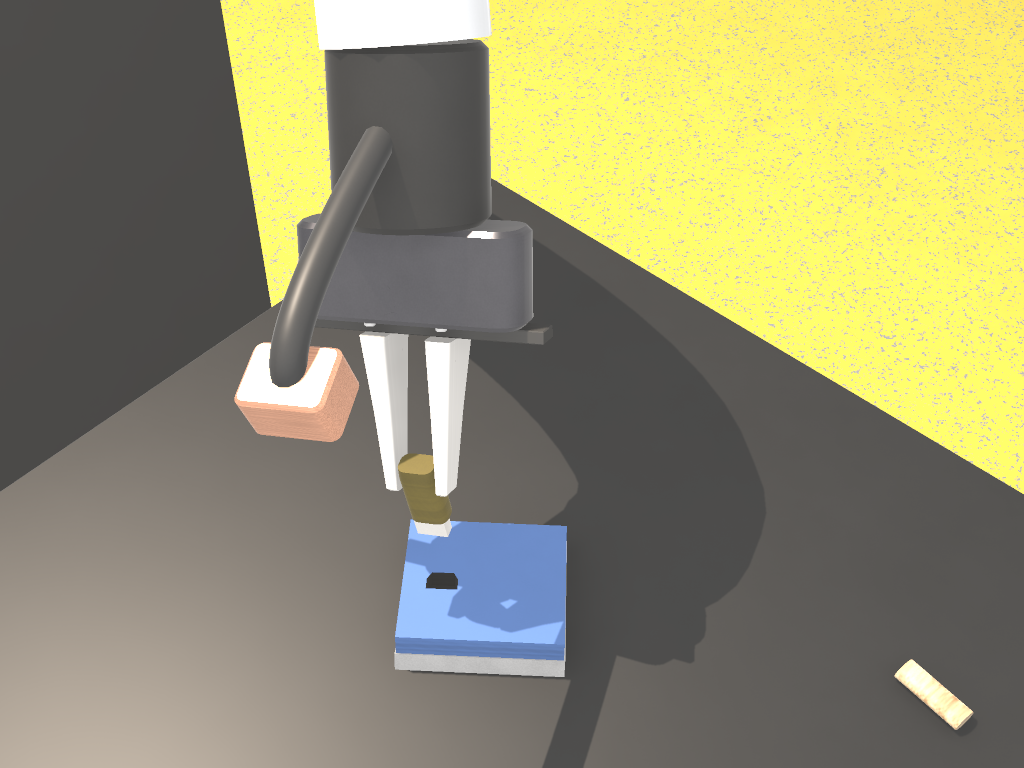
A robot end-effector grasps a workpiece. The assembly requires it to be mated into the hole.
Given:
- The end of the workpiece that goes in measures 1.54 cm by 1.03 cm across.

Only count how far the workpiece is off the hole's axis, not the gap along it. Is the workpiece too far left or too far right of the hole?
left

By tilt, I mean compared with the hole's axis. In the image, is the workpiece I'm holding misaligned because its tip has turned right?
Yes

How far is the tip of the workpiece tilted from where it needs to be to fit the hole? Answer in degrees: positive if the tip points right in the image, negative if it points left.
+10°

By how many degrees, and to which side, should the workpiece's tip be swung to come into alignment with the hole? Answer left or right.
10 degrees, left

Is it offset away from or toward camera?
Toward

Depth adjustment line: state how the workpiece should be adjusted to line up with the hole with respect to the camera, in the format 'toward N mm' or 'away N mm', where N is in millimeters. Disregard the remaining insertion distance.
away 4.2 mm

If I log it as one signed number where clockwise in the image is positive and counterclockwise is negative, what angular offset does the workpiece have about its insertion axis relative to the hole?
14°

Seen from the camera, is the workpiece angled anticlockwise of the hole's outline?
No

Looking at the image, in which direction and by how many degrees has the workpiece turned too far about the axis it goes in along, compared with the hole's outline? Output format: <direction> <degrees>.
clockwise 14
